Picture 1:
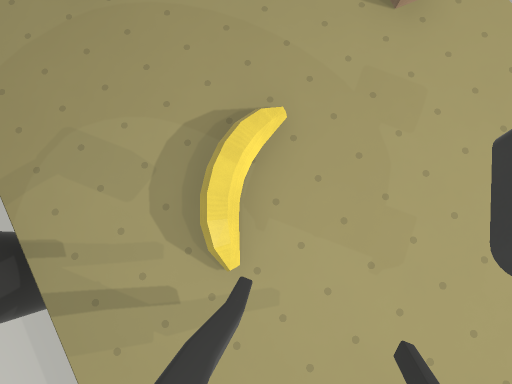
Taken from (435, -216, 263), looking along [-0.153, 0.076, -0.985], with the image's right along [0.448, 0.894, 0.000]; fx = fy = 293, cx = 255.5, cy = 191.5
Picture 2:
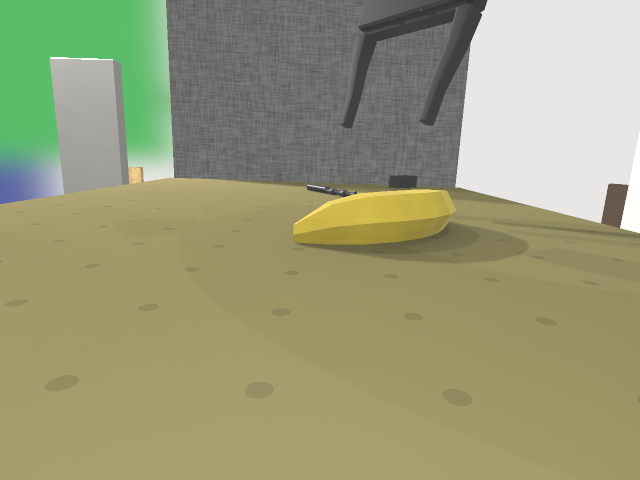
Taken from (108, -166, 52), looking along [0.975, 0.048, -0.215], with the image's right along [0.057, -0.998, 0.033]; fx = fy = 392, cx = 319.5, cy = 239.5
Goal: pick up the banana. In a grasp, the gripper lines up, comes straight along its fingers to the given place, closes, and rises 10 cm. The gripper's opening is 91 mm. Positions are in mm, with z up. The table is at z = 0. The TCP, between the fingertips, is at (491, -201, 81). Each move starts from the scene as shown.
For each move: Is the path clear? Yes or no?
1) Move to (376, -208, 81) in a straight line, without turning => Yes
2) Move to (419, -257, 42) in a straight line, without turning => Yes
